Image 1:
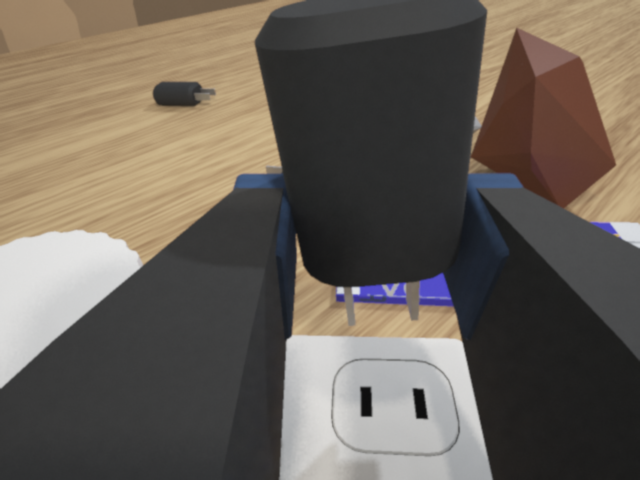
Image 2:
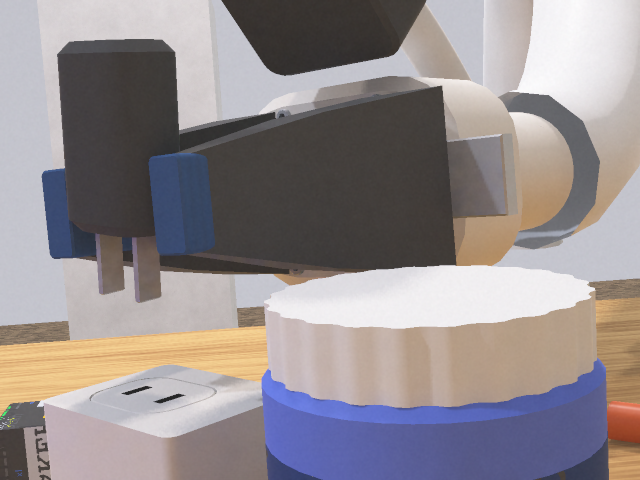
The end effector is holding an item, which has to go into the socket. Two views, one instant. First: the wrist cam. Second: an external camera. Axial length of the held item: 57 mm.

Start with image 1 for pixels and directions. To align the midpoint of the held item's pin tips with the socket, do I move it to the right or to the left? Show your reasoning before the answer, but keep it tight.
Tip at (381, 312), socket at (392, 402)
Gap along the axis ≈ 25.2 mm
Pushed straight in, it lands at (377, 377)
Its miss has a component of 18.0 px to the left
Scale that way ≈ 4.16 px/mm
Offset = 18.0 / 4.16 = 4.3 mm
Final answer: right
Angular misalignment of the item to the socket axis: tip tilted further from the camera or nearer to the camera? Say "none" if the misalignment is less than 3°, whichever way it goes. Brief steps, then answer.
If it were straight, the item would be seen about 40° from end-on
It's seen about 40° from end-on
Its tail end leans 40 - 40 = 0°
Final answer: none
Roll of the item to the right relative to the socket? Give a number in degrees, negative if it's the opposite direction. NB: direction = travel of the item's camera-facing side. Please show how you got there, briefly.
Across its tip, its midline runs from (347, 315) to (415, 309)
Matched to the socket, that would run from (347, 313) to (415, 311)
So it's rolled about 4° to the right
Final answer: 4
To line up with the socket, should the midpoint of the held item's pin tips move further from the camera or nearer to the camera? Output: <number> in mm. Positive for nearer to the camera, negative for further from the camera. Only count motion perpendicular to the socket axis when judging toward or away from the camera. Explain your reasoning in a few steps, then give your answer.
Image 1: tip at (381, 312), socket at (392, 402)
Image 2: tip at (130, 296), socket at (153, 394)
Let g be the gap along the axis, d the offset away from image 1's camera, and s the offset to the right in image 1
s ≈ -4.3 mm
In image 1 it looks 16.9 mm out along the axis: 0.47 g + 0.88 d + 0.04 s = 16.9
In image 2 it looks 22.6 mm out along the axis: 0.96 g - 0.12 d + 0.24 s = 22.6
Solving: g = 25.3 mm, d = 5.9 mm
Final answer: 5.9
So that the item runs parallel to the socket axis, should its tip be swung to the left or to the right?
left
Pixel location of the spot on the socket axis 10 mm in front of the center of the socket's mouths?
(395, 379)
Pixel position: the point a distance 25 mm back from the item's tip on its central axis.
(376, 215)
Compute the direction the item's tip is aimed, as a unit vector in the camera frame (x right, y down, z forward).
[0.13, 0.77, 0.62]
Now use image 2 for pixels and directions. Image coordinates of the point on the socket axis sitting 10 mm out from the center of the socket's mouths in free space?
(149, 353)
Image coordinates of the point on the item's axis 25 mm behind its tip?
(123, 187)
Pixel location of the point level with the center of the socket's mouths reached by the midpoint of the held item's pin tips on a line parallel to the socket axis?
(139, 403)
